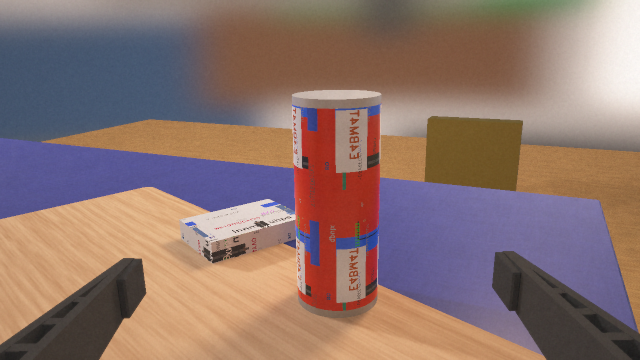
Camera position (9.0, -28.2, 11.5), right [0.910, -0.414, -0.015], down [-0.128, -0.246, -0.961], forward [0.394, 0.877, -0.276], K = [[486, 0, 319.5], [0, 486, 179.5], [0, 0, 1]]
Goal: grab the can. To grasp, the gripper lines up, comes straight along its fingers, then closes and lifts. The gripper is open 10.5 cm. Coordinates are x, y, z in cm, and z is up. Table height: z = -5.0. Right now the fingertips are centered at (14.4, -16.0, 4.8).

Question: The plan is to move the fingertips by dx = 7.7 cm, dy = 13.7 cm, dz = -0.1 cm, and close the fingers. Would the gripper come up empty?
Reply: No

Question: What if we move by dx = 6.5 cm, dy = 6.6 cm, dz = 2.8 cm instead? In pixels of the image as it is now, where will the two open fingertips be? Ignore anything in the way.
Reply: (272, 131) and (502, 127)

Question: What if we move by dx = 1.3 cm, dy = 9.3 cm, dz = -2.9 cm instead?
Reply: (160, 244) and (371, 240)
